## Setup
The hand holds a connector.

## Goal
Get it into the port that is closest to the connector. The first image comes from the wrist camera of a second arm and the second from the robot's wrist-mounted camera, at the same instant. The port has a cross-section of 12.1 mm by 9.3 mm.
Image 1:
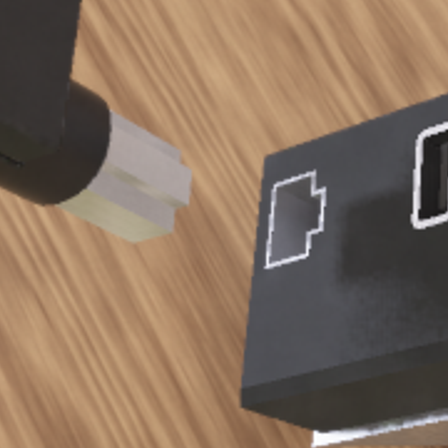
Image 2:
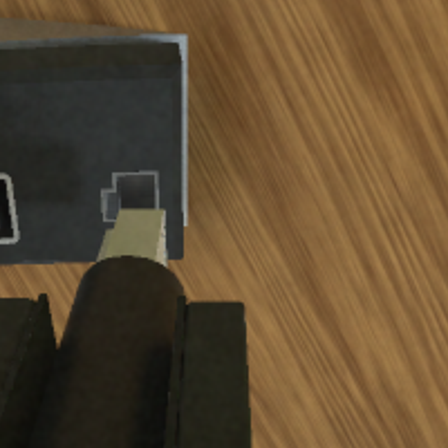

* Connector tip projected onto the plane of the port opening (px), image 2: (143, 181)
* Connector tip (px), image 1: (158, 197)
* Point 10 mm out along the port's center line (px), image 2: (135, 232)
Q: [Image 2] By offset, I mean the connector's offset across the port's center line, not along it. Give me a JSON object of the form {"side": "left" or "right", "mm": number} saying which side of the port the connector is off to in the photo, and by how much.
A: {"side": "right", "mm": 1}
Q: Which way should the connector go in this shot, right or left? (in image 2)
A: It should go left.
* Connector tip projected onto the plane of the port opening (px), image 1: (280, 252)
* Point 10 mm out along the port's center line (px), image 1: (237, 194)
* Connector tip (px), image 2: (144, 243)
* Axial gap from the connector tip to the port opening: 22 mm
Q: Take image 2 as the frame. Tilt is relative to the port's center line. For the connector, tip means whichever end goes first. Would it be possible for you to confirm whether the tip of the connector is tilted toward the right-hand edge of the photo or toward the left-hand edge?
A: It is tilted toward the right-hand edge.
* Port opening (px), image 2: (136, 204)
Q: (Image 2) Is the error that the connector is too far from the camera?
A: No
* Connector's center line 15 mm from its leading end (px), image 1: (68, 150)
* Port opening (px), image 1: (290, 219)
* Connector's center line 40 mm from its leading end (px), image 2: (105, 445)
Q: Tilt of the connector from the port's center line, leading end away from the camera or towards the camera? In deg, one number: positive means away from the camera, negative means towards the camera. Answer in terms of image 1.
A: 6
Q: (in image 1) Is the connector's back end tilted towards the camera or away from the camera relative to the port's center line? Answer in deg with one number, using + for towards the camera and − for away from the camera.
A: 6
